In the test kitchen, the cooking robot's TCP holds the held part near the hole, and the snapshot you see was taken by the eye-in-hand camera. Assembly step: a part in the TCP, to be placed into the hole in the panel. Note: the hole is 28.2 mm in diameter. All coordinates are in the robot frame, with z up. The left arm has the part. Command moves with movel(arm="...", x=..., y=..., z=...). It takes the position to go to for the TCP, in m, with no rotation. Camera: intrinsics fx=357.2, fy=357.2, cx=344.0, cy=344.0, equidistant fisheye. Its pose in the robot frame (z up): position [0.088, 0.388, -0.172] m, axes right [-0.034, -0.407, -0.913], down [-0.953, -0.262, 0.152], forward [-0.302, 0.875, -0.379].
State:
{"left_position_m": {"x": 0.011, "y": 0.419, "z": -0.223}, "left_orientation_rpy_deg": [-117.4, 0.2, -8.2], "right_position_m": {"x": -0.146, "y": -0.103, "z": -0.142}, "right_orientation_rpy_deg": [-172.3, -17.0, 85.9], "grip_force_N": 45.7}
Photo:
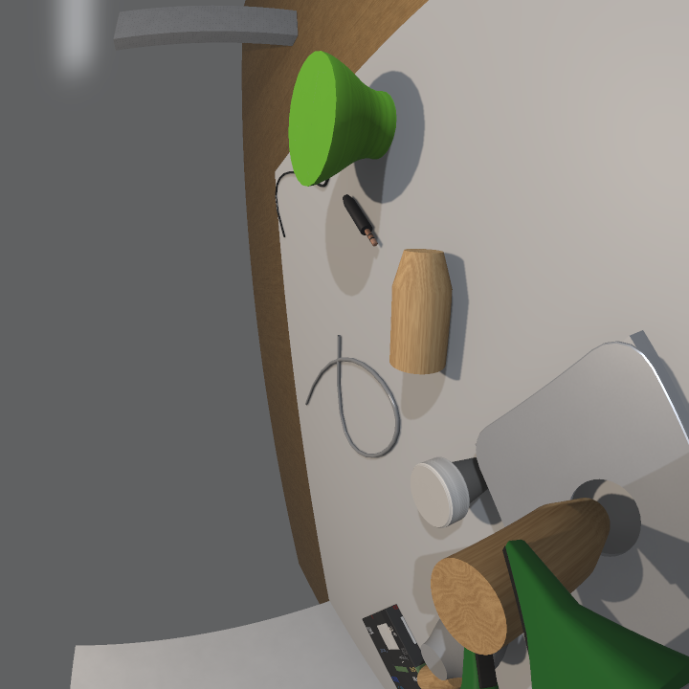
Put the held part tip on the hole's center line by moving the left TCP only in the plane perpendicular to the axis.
movel(arm="left", x=0.014, y=0.415, z=-0.223)
